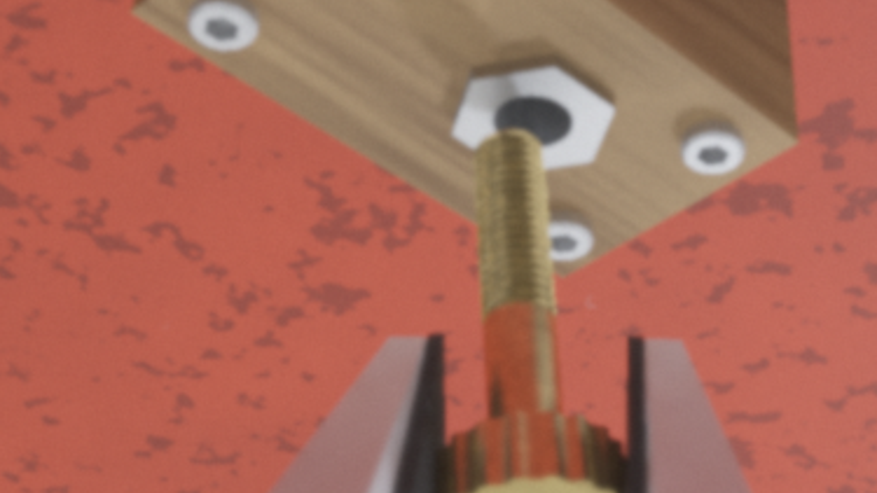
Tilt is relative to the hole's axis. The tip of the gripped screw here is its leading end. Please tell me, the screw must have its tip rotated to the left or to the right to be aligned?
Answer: To the right.

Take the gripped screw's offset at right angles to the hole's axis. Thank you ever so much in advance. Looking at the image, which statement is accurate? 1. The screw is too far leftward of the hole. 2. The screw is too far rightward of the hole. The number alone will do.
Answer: 1

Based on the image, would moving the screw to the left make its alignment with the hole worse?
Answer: Yes
